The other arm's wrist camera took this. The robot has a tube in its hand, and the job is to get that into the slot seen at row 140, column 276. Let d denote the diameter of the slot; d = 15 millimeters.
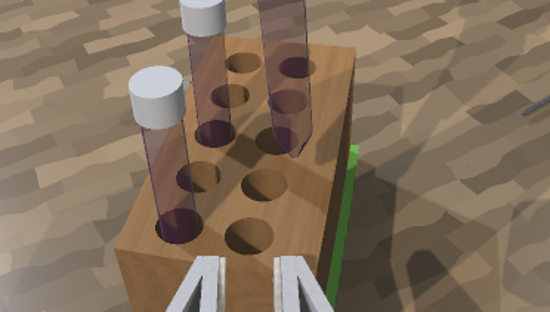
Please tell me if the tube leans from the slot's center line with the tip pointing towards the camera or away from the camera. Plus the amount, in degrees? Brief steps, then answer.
If it were straight, the tube would be seen about 47° from end-on
It's seen about 41° from end-on
Its top leans 47 - 41 = 6° towards the camera, so its tip points away from the camera
Final answer: 6° away

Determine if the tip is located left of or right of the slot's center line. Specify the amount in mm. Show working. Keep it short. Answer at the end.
Tip at (294, 154), slot at (276, 140)
Gap along the axis ≈ 16.6 mm
Pushed straight in, it lands at (294, 192)
Its miss has a component of 17.0 px right
Scale that way ≈ 3.01 px/mm
Offset = 17.0 / 3.01 = 5.6 mm
Final answer: 5.6 mm right

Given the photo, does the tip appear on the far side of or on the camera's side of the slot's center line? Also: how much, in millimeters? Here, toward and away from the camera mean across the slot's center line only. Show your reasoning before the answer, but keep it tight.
Tip at (294, 154), slot at (276, 140)
Gap along the axis ≈ 16.6 mm
Pushed straight in, it lands at (294, 192)
Its miss has a component of 52.7 px towards the camera
Scale that way ≈ 2.08 px/mm
Offset = 52.7 / 2.08 = 25.3 mm
Final answer: 25.3 mm to the camera's side

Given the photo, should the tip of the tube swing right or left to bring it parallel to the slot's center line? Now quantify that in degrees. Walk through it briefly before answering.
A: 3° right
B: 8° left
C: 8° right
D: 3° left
Tip at (294, 154)
50 mm back along its center line: (283, 23)
If it were straight, that would be at (293, 11)
The difference has a component of 10.2 px left
At about 3.92 px/mm, that's 10.2 / 3.92 = 2.6 mm
Its top leans asin(2.6 / 50) = 3° that way, so its tip points right
Final answer: D

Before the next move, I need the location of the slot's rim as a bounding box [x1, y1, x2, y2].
[255, 126, 298, 155]

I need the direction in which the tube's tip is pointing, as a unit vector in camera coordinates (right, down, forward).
[0.10, 0.74, 0.67]

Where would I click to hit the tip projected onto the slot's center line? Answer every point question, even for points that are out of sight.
(275, 102)

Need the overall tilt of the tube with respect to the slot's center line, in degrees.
7
